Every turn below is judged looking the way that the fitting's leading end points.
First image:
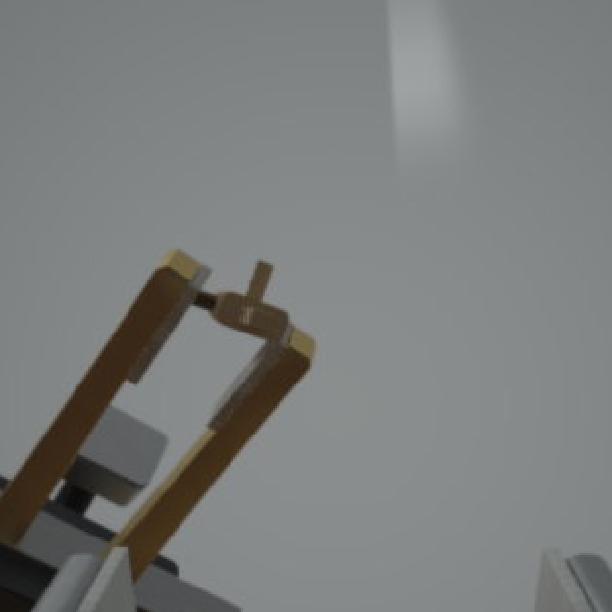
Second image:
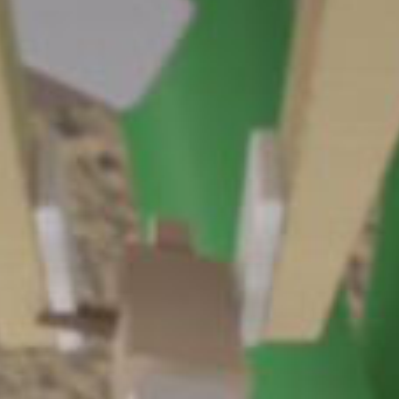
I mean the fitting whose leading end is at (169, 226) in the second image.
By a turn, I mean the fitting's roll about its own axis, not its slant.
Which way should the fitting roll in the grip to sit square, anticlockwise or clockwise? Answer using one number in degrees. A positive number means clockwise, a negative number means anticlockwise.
-14
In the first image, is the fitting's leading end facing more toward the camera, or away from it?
Toward
